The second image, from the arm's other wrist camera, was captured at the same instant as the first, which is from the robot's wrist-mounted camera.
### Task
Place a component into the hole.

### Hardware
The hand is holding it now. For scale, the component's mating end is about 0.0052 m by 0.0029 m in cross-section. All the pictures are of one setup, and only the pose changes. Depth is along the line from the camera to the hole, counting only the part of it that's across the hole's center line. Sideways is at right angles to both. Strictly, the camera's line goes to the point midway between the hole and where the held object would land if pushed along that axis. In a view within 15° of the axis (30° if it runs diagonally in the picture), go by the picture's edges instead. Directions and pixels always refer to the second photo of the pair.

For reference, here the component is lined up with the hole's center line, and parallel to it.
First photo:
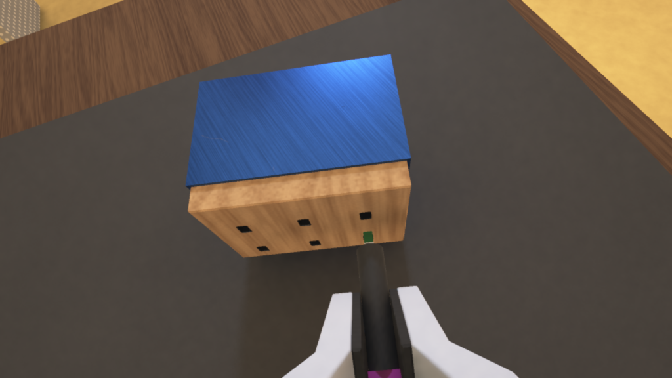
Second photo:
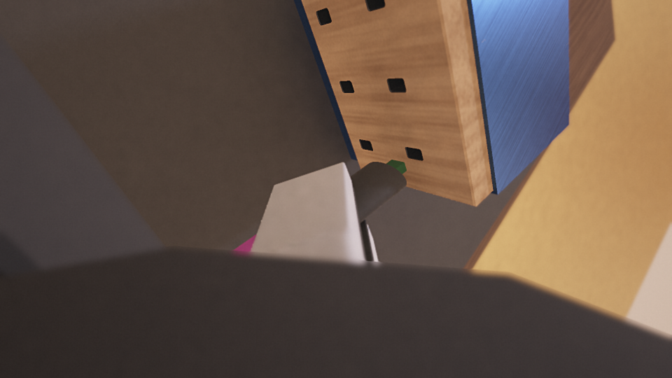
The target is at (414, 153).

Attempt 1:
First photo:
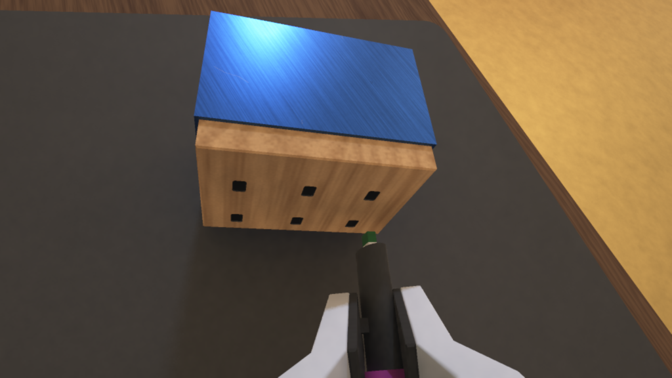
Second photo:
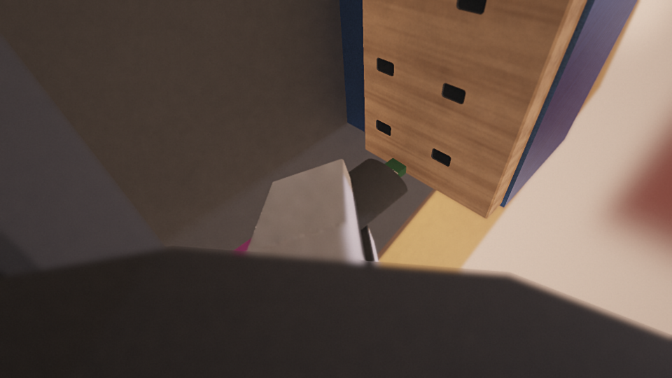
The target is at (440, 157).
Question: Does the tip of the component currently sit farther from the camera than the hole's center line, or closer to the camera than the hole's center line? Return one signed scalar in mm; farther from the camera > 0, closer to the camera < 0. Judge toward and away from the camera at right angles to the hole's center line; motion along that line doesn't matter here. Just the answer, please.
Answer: 3.2
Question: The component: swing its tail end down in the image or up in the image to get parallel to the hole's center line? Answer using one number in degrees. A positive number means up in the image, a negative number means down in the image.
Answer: -2
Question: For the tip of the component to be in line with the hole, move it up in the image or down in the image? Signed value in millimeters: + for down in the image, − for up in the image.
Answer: 5.6
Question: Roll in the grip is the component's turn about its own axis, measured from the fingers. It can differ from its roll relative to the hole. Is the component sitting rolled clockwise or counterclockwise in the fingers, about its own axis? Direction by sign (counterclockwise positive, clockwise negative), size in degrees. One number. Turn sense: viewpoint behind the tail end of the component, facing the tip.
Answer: -24
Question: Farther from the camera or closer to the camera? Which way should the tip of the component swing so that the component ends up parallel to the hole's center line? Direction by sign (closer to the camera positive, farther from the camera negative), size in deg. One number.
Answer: -2

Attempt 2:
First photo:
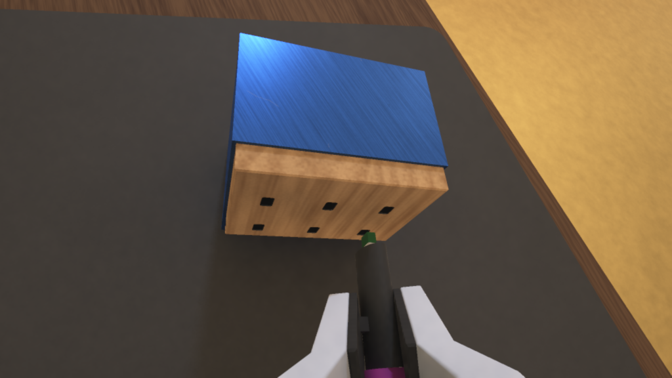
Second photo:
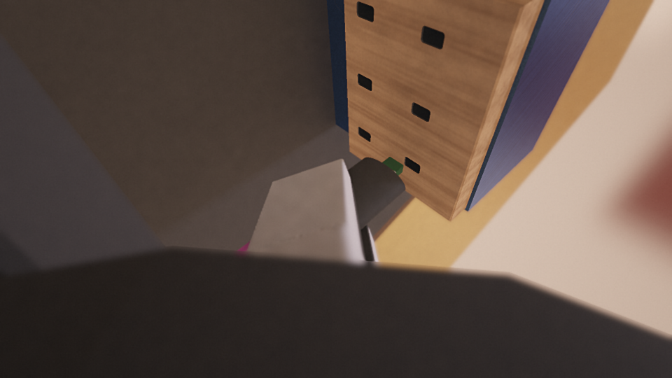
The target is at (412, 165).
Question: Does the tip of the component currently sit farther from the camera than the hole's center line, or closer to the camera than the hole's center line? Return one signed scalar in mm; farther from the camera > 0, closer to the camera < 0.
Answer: -8.0
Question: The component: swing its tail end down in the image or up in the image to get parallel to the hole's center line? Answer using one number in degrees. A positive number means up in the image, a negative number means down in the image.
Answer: 2
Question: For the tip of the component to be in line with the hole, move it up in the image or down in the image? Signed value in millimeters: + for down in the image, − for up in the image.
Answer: 3.1
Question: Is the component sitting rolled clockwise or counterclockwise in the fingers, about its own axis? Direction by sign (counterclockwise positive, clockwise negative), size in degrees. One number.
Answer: -26
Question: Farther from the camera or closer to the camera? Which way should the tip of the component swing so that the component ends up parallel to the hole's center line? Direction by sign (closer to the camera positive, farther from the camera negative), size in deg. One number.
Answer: 2

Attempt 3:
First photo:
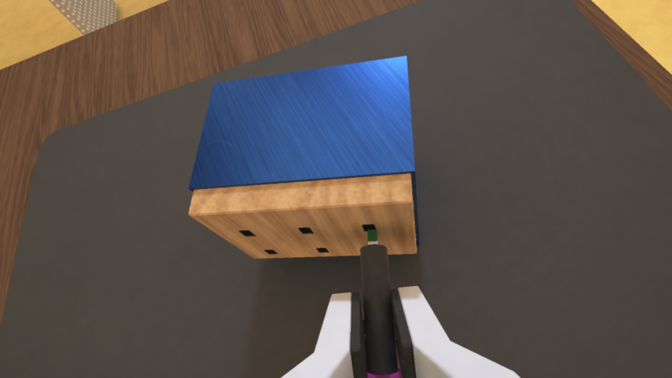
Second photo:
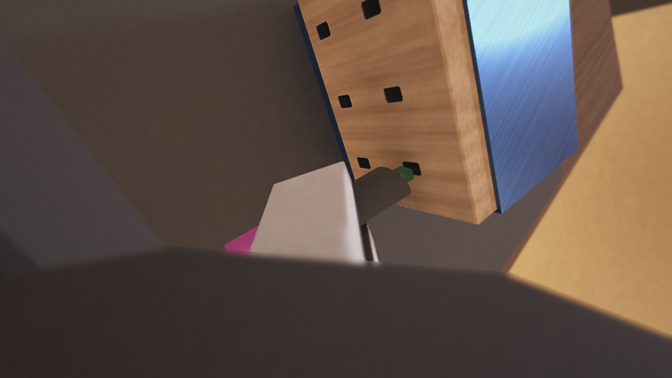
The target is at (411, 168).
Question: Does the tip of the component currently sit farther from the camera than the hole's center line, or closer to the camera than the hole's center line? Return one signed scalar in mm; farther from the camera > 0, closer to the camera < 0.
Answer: 1.4
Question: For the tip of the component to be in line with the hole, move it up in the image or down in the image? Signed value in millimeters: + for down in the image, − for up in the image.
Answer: -0.2
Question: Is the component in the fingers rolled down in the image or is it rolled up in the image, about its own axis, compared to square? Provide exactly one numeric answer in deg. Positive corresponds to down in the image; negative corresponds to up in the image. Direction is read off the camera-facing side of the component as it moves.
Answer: -1
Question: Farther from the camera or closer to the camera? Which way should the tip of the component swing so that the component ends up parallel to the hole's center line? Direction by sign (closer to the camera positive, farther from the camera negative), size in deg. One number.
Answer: -7

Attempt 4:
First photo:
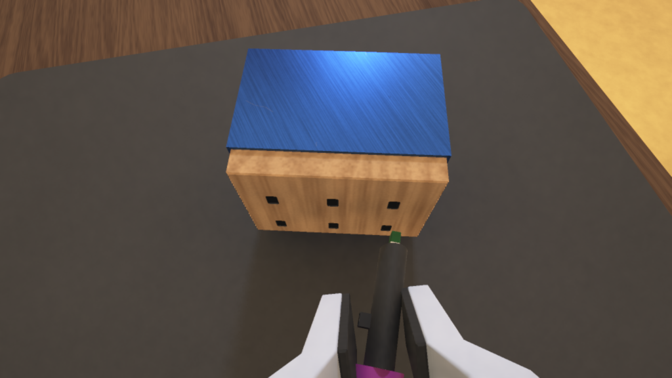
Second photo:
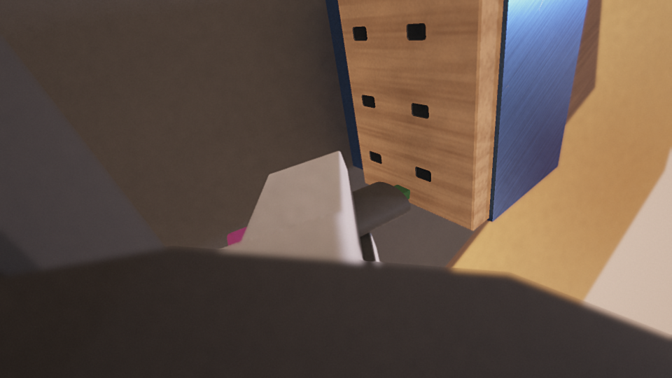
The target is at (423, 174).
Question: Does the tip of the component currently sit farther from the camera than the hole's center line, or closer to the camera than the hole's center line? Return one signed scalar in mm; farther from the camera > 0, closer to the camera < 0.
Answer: -1.2
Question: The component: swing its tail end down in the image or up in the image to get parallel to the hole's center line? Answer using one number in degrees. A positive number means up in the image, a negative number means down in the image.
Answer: -6
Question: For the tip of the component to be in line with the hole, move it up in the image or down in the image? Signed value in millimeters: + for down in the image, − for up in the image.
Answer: -1.2
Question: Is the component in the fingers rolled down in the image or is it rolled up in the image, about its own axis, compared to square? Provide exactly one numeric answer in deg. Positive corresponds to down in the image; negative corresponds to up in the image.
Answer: 8
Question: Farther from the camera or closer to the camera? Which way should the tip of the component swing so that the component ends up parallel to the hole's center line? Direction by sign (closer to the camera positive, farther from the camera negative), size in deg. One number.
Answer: 5
